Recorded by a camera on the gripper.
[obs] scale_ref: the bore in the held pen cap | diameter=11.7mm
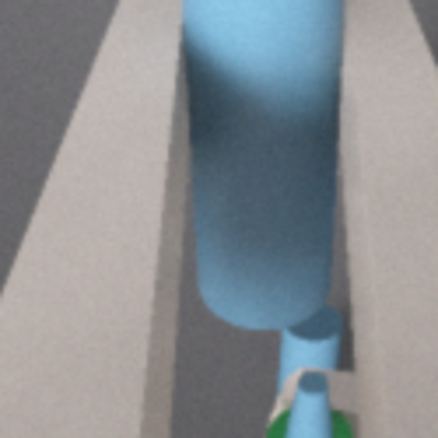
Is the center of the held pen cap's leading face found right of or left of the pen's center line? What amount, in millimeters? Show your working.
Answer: Leading end at (264, 280), pen at (312, 382)
Gap along the axis ≈ 9.4 mm
Pushed straight on, it lands at (264, 334)
Its miss has a component of 49.5 px left
Scale that way ≈ 9.27 px/mm
Offset = 49.5 / 9.27 = 5.3 mm
=> 5.3 mm left
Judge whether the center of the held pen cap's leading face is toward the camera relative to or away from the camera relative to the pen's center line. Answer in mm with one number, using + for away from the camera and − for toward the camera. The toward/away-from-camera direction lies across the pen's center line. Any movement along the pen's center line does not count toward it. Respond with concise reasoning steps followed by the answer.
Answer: Leading end at (264, 280), pen at (312, 382)
Gap along the axis ≈ 9.4 mm
Pushed straight on, it lands at (264, 334)
Its miss has a component of 47.4 px away from the camera
Scale that way ≈ 7.23 px/mm
Offset = 47.4 / 7.23 = 6.6 mm
=> 6.6
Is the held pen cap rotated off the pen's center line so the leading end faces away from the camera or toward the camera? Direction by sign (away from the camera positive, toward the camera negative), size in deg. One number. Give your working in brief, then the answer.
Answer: If it were straight, the held pen cap would be seen about 41° from end-on
It's seen about 41° from end-on
Its rear end leans 41 - 41 = 0°
=> 0
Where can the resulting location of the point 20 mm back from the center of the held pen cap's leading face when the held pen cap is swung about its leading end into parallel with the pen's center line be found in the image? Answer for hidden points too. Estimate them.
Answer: (264, 141)
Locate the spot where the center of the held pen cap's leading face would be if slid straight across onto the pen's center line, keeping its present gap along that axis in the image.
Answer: (315, 329)
